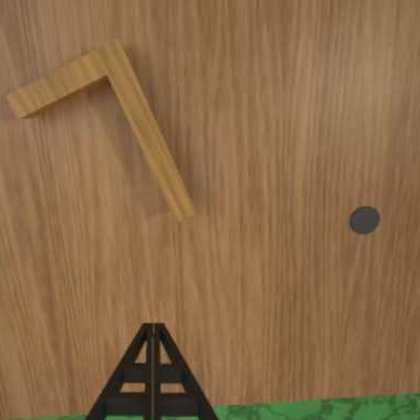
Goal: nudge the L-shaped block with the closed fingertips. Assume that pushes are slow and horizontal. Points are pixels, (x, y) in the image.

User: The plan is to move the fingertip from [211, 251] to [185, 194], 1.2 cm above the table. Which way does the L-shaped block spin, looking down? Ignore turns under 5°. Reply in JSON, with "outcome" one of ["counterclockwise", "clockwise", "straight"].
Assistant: {"outcome": "straight"}
